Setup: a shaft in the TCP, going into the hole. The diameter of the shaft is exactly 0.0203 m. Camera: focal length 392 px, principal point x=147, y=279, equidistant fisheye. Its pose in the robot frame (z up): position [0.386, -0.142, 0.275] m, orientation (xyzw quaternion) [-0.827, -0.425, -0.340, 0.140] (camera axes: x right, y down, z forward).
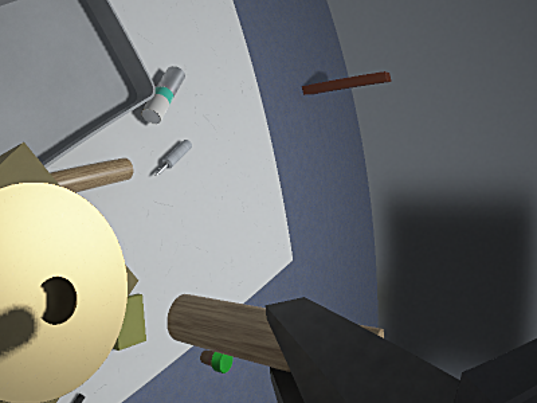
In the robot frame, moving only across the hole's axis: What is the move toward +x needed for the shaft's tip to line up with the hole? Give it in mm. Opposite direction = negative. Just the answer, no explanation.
-13.0

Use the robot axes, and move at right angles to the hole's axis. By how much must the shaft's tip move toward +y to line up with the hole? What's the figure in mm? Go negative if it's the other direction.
-15.7

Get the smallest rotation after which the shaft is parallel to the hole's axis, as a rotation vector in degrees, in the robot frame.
[-1, -4, 0]

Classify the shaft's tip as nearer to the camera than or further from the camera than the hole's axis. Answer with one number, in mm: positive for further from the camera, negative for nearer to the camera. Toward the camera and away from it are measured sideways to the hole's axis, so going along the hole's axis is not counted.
+20.2

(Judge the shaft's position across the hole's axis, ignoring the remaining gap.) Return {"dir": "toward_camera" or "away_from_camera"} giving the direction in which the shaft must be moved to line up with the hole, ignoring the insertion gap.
{"dir": "toward_camera"}

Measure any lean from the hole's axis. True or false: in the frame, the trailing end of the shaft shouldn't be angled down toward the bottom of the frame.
True

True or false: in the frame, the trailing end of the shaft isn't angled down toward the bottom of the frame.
False

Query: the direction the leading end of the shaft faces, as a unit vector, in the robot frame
[-0.07, 0.01, -1.00]

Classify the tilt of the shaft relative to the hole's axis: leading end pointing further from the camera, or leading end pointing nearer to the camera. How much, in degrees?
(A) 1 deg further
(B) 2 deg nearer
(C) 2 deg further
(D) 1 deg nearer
B

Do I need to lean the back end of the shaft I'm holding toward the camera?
Yes.

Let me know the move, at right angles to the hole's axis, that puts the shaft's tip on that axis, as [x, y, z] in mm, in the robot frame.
[-13.0, -15.7, 0.0]
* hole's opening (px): x=56, y=300
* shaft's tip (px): x=183, y=317
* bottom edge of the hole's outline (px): x=52, y=324
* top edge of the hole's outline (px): x=61, y=276
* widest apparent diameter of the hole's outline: 49 px
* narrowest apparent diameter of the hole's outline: 41 px
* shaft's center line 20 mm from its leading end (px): x=222, y=326
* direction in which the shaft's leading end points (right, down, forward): [-0.70, -0.12, 0.70]
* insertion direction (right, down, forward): [-0.68, -0.06, 0.73]
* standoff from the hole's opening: 69.8 mm
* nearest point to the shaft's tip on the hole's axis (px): x=147, y=318
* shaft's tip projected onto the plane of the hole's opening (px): x=88, y=301
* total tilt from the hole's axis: 4 deg
